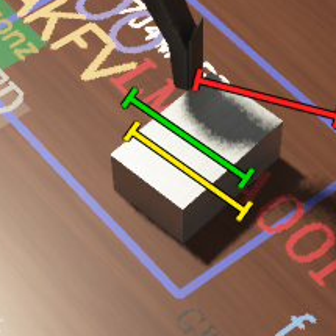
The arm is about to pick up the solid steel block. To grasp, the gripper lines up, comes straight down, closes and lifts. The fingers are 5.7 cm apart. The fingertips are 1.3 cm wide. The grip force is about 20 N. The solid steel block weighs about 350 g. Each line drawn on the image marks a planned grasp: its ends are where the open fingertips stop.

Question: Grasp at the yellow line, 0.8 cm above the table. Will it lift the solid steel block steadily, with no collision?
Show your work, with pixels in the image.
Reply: Open fingertips: (131, 131) and (244, 211)
Way in: clear.
The fingers overlap it by 1.5 cm from their tips.
Width at the pads: 3.6 cm
Once gripped, the pads press on it head-on.
Weight: about 350 g
Center of mass: (197, 155), 0.6 cm horizontally from the middle of where it's gripped
The pads can hold that.
Answer: Yes.
